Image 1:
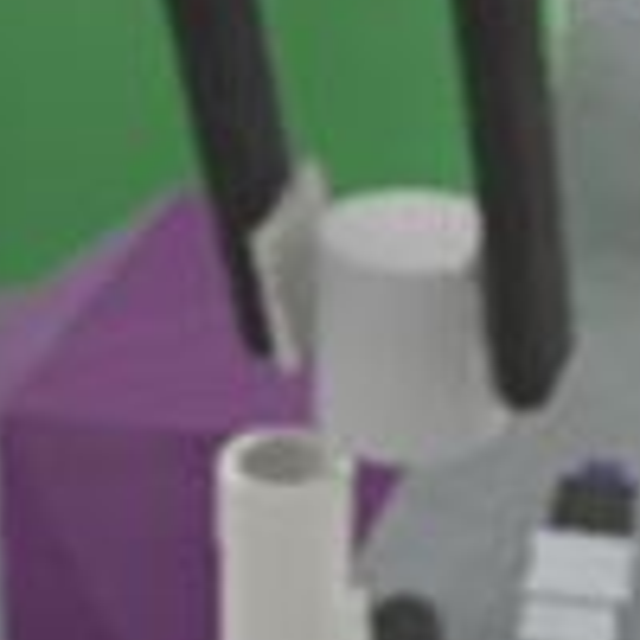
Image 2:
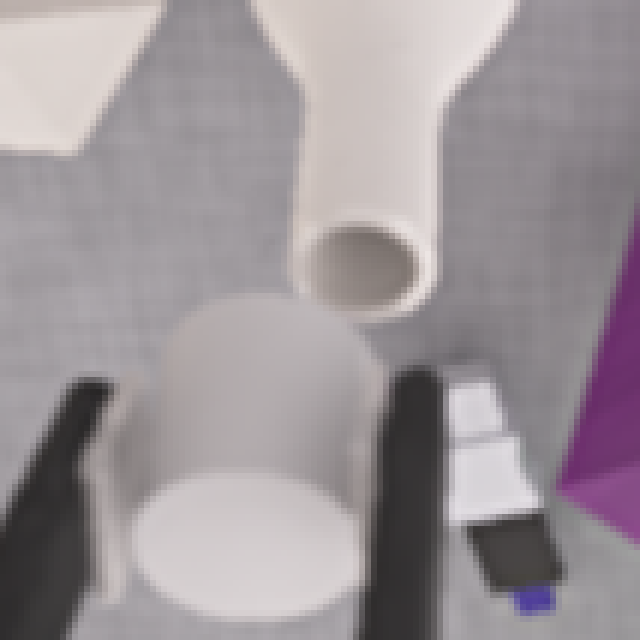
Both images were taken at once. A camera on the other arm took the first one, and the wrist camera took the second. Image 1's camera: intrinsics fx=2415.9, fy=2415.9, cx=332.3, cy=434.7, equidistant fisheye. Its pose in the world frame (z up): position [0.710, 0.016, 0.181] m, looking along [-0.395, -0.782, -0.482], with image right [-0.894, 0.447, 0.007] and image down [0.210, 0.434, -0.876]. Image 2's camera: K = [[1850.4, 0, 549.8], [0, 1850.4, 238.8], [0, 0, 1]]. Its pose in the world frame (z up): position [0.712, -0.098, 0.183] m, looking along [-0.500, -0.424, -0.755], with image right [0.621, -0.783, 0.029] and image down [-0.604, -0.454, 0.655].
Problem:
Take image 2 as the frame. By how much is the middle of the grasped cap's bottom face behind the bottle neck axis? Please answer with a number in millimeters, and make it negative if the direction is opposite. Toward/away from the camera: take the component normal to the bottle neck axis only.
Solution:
10
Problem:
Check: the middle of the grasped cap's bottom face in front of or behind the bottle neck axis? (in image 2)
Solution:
behind
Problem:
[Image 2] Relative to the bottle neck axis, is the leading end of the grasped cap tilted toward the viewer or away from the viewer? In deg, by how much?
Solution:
0.0 deg
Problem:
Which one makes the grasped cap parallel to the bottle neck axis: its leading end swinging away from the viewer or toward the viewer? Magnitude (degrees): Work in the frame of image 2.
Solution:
0.0 deg
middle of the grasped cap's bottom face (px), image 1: [408, 420]
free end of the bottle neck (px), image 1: [284, 460]
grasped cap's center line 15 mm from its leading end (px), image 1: [412, 264]
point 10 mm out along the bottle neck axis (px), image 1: [284, 356]
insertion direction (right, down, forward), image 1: [-0.01, 0.88, 0.48]
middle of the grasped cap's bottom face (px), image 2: [270, 367]
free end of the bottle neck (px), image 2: [361, 269]
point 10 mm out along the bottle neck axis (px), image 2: [355, 362]
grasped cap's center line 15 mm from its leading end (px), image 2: [252, 514]
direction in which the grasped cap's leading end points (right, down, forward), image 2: [-0.03, -0.65, 0.76]
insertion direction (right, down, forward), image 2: [-0.03, -0.65, 0.76]
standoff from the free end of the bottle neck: 1 mm
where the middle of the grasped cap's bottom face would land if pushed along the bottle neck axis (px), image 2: [271, 355]
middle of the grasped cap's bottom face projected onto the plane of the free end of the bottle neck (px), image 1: [408, 434]
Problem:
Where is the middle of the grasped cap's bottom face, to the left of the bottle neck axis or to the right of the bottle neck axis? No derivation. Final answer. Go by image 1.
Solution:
right
